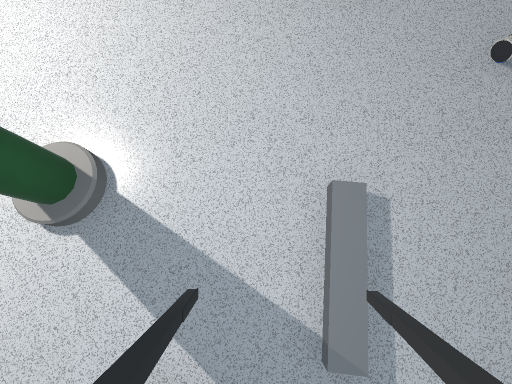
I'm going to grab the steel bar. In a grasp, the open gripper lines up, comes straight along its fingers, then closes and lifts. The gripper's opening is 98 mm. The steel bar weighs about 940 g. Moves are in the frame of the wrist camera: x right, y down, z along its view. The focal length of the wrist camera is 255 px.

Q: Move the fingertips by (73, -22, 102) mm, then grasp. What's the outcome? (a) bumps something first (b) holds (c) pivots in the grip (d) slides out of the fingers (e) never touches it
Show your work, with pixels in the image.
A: Open fingertips: (295, 230) and (396, 230)
Their height above the table: 9 mm
Way in: clear.
The fingers overlap it by 15 mm from their tips.
Width at the pads: 33 mm
Once gripped, the pads press on it about 5° from head-on.
Weight: about 940 g
Center of mass: (345, 268)
That's more twist than the pads can resist.
Answer: c

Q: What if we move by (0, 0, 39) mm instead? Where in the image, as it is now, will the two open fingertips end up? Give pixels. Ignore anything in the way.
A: (210, 272) and (343, 273)

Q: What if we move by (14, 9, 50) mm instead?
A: (229, 279) and (356, 281)

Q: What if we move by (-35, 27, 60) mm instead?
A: (172, 297) and (292, 299)
